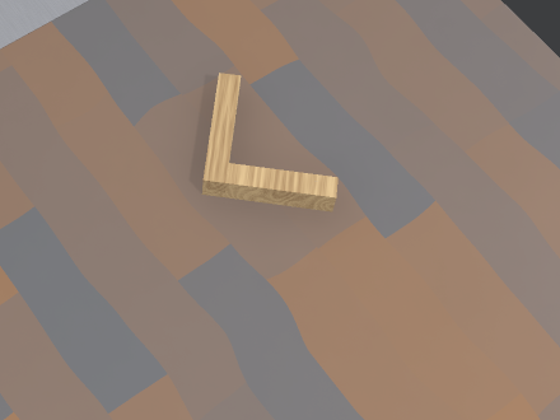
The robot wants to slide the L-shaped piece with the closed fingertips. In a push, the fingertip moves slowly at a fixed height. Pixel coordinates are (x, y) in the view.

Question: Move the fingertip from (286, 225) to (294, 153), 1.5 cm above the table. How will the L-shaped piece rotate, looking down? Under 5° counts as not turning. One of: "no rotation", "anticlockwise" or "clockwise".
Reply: anticlockwise
